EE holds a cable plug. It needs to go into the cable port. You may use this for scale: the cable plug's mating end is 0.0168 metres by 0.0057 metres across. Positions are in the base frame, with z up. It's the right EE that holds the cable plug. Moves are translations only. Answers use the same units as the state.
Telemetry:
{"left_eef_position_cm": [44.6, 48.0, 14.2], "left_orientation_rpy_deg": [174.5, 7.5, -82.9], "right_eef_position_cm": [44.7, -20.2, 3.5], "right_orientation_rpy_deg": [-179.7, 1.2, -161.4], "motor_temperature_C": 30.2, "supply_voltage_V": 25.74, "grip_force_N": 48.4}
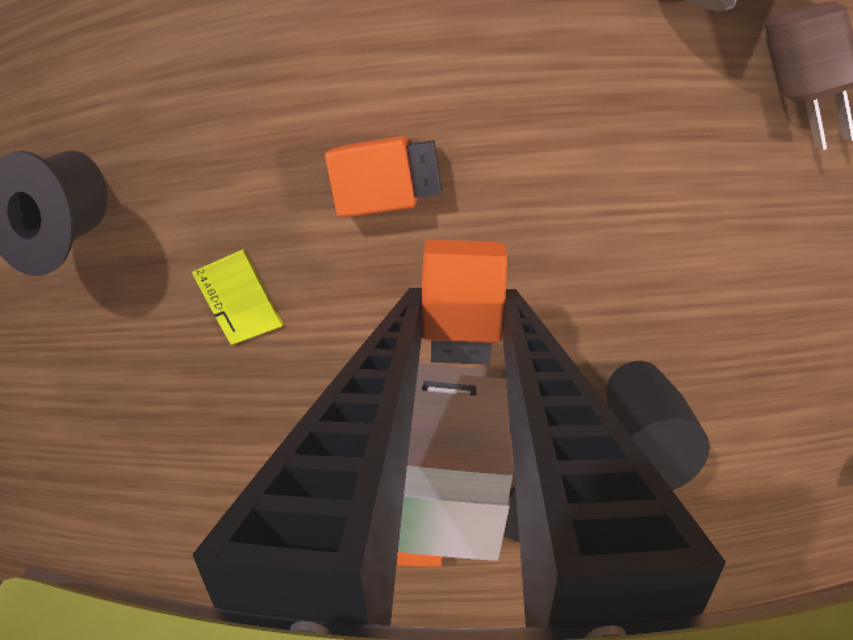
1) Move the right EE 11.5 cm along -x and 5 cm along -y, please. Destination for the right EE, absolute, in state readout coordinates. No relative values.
[33.2, -25.2, 3.5]
